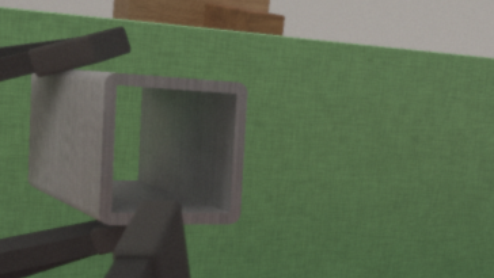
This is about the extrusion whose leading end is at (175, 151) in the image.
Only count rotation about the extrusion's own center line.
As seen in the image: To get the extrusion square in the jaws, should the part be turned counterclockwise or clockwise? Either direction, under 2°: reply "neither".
Counterclockwise

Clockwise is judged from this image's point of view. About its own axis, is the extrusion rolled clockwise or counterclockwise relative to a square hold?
Clockwise

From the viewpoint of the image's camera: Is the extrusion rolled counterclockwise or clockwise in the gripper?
Clockwise

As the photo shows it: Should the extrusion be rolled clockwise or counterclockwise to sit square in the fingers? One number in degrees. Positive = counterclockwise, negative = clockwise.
19.7
